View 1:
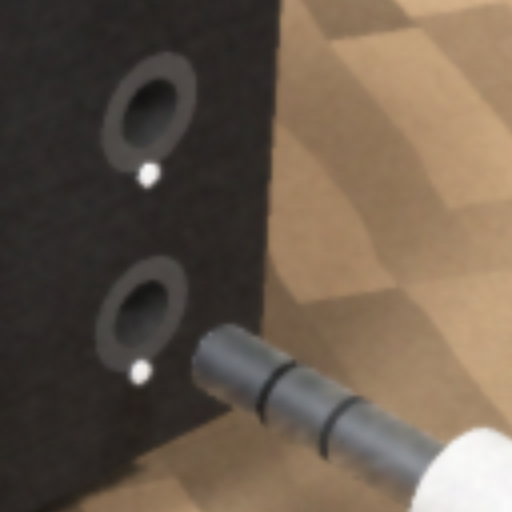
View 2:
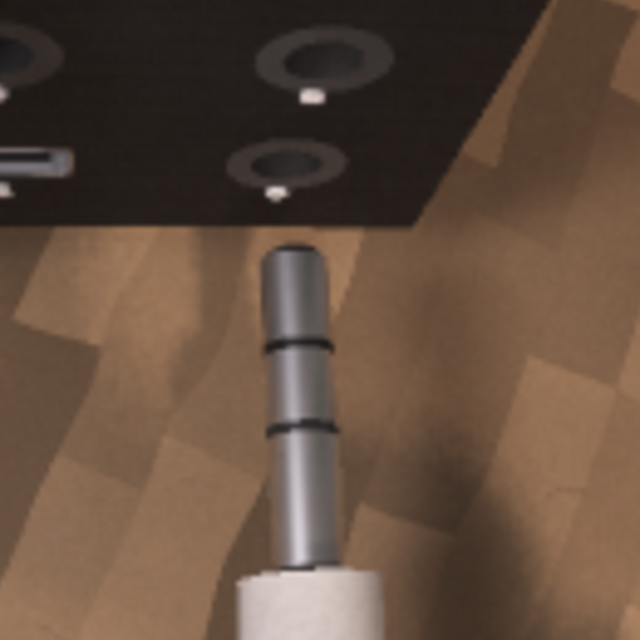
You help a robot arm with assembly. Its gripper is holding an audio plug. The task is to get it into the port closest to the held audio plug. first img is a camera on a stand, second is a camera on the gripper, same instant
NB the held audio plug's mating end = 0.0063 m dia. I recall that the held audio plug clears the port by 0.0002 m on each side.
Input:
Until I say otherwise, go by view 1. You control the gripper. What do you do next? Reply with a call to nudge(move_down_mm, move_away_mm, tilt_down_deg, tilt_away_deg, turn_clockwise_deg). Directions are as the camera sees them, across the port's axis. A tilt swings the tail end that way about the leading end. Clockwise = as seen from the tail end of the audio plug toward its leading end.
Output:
nudge(0.1, -0.1, 0, 0, 0)
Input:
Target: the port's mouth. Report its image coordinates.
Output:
(141, 314)
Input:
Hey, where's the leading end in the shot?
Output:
(210, 352)
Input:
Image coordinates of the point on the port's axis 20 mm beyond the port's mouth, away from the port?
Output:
(299, 406)
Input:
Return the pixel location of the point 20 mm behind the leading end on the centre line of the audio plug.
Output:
(373, 446)
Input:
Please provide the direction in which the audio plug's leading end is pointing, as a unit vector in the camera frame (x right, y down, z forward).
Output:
[-0.62, -0.44, 0.65]
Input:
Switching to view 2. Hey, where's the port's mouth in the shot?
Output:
(286, 165)
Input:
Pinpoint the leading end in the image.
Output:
(292, 252)
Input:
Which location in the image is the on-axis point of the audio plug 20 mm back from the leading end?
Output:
(304, 467)
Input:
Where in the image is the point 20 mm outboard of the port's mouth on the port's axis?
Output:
(297, 371)
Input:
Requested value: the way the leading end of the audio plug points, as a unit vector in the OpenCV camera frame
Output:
[-0.01, -0.95, 0.31]
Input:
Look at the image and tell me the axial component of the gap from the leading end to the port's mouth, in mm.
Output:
8.8
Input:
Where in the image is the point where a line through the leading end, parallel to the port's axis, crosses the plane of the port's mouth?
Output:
(287, 164)
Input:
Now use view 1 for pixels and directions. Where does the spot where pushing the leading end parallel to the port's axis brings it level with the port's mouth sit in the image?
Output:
(142, 313)
